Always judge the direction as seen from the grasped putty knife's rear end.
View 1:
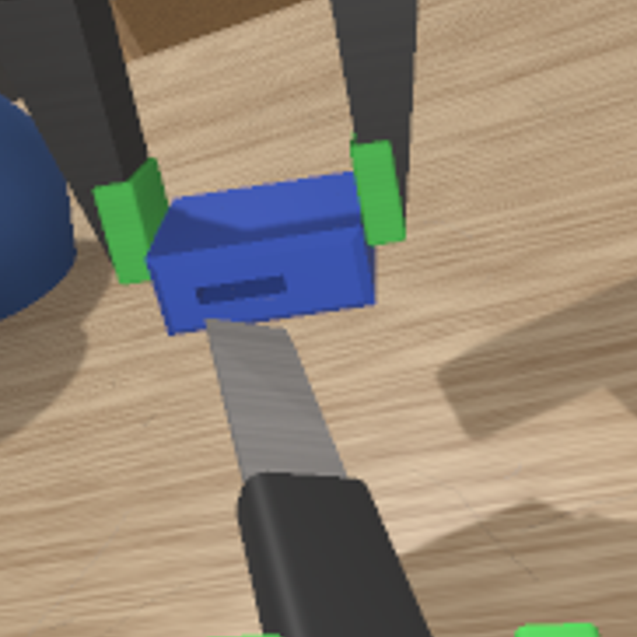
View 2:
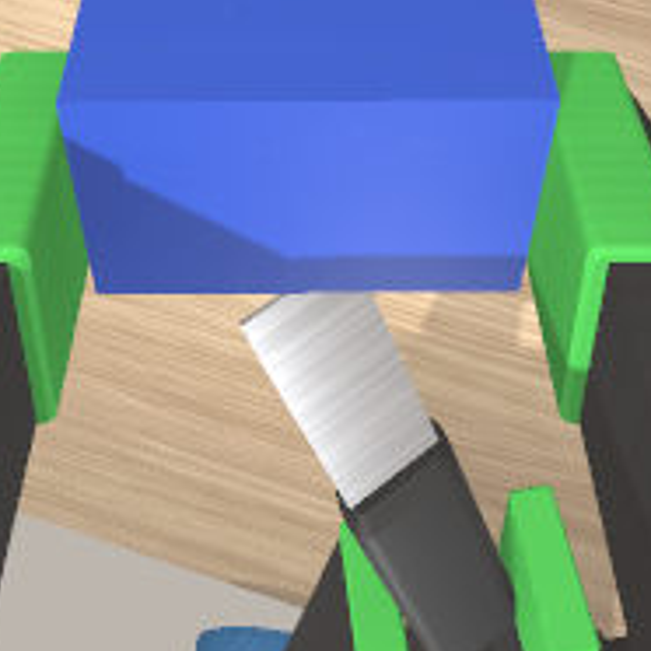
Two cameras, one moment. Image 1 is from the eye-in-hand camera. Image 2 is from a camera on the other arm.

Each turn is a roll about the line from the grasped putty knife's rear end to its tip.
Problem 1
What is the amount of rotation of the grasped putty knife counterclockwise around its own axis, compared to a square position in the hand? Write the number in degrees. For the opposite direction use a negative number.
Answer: -18
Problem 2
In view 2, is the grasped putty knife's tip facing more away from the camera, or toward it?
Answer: toward
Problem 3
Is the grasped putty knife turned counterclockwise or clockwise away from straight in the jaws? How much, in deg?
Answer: clockwise, 18°
